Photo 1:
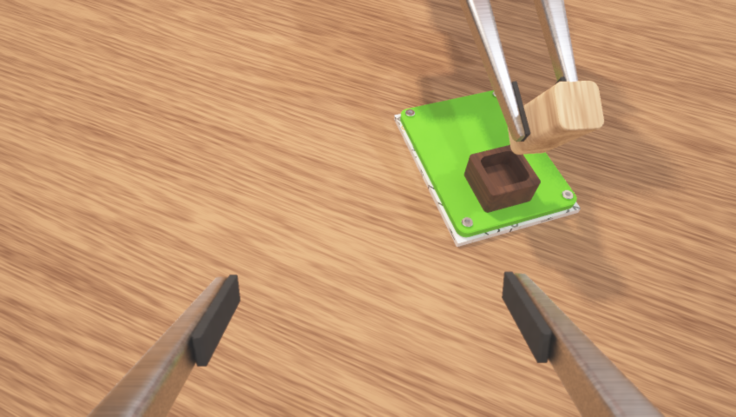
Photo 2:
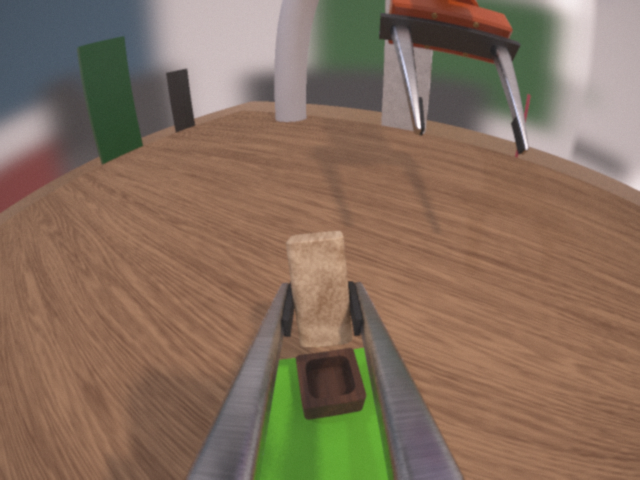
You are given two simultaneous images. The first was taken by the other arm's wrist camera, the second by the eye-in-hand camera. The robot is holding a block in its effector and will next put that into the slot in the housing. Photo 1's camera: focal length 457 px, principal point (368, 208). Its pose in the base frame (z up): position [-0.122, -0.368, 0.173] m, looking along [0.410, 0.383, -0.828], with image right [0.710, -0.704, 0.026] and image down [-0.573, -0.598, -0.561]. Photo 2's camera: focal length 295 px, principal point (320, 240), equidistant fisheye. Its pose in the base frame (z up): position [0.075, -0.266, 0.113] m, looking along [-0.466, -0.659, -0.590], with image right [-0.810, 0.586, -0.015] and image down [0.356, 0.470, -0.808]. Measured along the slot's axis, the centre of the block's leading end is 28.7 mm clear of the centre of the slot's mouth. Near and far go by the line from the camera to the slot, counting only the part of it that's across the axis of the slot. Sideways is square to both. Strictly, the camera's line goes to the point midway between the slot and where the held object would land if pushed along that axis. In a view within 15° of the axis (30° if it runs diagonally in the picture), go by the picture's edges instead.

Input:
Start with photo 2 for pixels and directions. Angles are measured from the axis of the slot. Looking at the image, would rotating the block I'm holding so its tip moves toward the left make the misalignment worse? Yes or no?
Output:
No
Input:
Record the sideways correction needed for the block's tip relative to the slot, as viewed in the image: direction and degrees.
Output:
Left, 6°
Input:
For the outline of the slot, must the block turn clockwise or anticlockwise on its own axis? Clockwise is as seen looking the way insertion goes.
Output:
Anticlockwise
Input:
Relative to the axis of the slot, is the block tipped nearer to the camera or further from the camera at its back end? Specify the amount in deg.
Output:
Further, 27°
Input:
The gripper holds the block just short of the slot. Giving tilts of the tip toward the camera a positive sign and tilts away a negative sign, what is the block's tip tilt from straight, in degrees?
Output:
+27°
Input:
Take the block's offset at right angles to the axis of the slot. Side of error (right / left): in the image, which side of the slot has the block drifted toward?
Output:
Left
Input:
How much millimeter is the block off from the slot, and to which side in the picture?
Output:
2 mm to the left
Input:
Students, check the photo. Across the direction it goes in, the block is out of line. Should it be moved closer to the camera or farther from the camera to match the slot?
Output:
Closer
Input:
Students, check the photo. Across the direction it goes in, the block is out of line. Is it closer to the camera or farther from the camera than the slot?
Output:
Farther
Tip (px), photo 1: (527, 133)
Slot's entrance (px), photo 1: (504, 168)
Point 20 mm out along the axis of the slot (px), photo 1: (516, 141)
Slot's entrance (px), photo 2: (329, 376)
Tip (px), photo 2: (326, 334)
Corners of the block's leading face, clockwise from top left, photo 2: (303, 325), (349, 321), (353, 344), (299, 348)
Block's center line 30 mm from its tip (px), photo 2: (317, 257)
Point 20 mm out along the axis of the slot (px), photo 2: (330, 353)
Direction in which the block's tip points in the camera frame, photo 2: [0.11, 0.98, 0.15]
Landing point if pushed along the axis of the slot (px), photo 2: (326, 370)
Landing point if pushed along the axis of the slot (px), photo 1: (509, 172)
